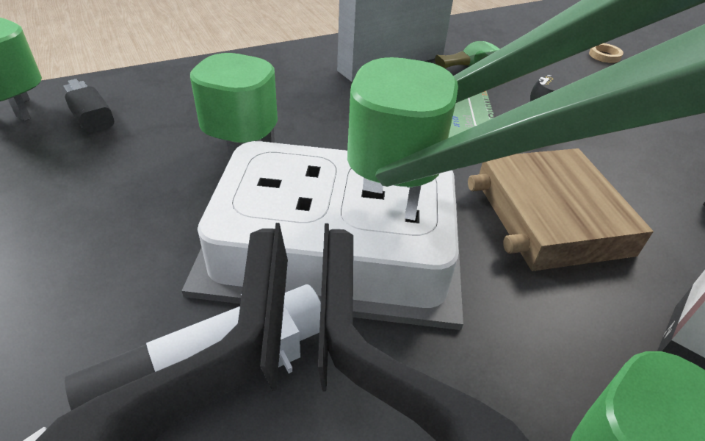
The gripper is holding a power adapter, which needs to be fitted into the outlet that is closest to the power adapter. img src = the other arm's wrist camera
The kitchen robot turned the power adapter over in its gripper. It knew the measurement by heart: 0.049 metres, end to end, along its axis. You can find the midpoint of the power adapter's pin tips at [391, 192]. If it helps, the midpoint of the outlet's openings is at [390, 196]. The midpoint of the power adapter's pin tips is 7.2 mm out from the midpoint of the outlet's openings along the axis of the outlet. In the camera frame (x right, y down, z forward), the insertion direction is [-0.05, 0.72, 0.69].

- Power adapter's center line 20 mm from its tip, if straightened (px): [396, 152]

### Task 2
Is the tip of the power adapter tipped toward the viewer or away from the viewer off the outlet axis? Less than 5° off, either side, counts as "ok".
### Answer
ok

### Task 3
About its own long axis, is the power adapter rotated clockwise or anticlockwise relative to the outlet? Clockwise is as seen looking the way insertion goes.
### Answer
Clockwise

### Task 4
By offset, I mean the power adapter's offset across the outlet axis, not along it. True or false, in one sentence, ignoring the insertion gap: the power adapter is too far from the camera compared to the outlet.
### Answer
False, it is not too far from the camera.
